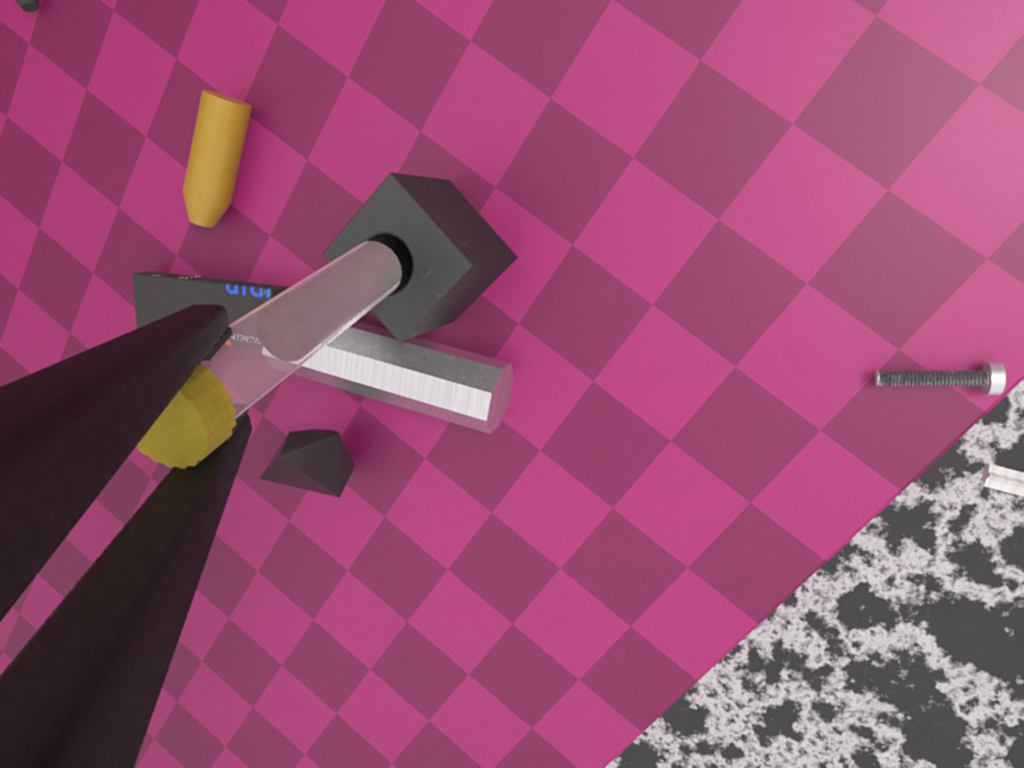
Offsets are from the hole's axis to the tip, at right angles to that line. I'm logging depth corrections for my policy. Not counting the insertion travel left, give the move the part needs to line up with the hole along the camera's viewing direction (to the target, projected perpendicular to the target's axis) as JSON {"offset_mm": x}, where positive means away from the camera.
{"offset_mm": 3.3}
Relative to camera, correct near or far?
Far
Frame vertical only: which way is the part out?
Toward the bottom
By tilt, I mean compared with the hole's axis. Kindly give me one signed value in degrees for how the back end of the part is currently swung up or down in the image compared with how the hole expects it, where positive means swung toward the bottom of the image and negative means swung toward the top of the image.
+14°
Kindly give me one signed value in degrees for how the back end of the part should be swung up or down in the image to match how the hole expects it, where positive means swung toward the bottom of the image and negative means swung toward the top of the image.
-14°
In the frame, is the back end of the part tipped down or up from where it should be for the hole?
down
